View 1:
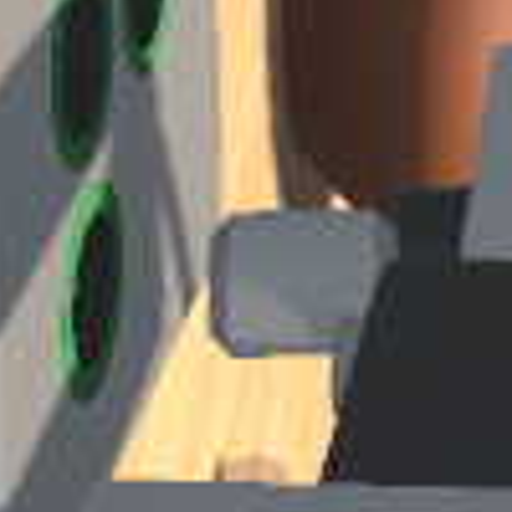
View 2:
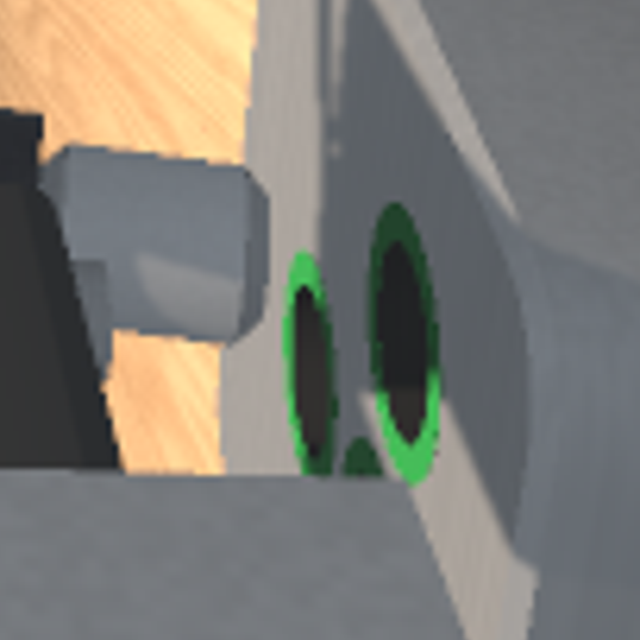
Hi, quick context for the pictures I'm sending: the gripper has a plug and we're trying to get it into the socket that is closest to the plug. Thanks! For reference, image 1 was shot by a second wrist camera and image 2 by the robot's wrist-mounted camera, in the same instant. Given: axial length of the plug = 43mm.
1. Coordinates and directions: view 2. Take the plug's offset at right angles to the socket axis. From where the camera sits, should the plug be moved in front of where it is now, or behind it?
in front
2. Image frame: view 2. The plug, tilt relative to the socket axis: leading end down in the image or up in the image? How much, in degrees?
Down, 6.3°
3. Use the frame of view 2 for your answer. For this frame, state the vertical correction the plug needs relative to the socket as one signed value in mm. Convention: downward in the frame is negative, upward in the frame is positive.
-4.5 mm
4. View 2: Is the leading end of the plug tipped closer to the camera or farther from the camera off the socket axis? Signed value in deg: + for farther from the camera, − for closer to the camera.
-5.7
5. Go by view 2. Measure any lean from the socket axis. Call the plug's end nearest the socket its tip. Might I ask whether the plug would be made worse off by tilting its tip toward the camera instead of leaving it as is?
Yes
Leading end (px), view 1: (210, 284)
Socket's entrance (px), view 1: (94, 290)
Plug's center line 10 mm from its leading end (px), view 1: (343, 281)
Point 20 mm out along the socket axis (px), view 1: (366, 296)
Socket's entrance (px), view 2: (402, 341)
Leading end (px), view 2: (263, 258)
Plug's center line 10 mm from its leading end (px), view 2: (99, 236)
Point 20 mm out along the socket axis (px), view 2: (65, 333)
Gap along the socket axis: 7.5 mm
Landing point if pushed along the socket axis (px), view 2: (386, 261)
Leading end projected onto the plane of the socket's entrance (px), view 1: (113, 282)
